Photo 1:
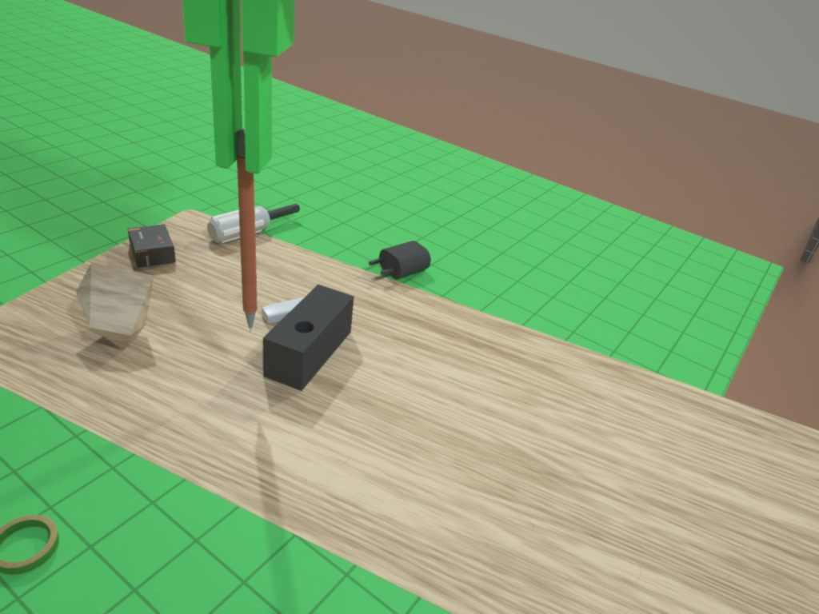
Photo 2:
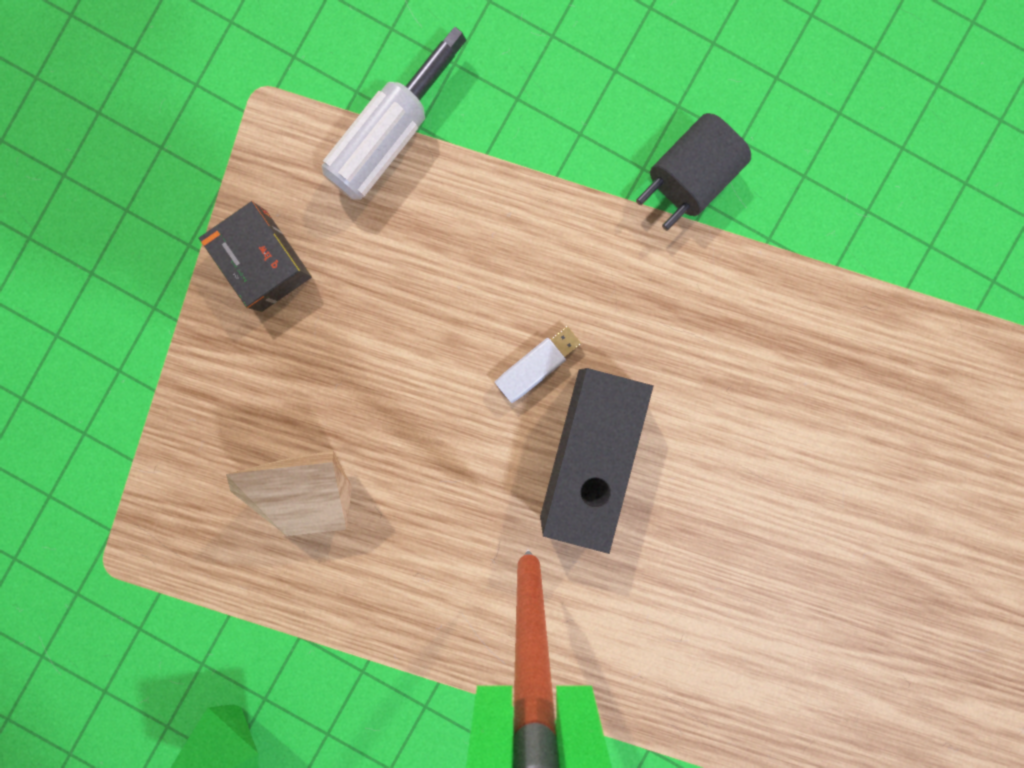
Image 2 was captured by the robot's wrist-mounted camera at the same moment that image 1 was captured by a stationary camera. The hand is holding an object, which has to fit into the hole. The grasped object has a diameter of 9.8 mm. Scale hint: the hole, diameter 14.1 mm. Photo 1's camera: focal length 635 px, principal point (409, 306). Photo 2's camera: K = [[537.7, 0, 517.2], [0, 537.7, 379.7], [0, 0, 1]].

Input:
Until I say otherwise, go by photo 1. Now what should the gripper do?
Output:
Shift the object 38 mm to the right and 15 mm away from the viewer. Then guide it straight in.

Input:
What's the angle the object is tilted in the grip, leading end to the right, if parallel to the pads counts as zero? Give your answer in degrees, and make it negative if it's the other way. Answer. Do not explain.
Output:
0.5
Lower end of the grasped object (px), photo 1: (250, 332)
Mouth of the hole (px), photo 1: (304, 326)
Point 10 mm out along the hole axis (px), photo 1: (304, 316)
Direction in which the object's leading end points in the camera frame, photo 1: [-0.12, 0.81, 0.57]
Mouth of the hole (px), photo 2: (595, 492)
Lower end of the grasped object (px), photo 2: (528, 550)
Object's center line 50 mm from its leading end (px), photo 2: (529, 593)
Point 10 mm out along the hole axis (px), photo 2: (598, 497)
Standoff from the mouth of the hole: 7 mm
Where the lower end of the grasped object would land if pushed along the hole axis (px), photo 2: (528, 546)
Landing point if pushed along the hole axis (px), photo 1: (251, 340)
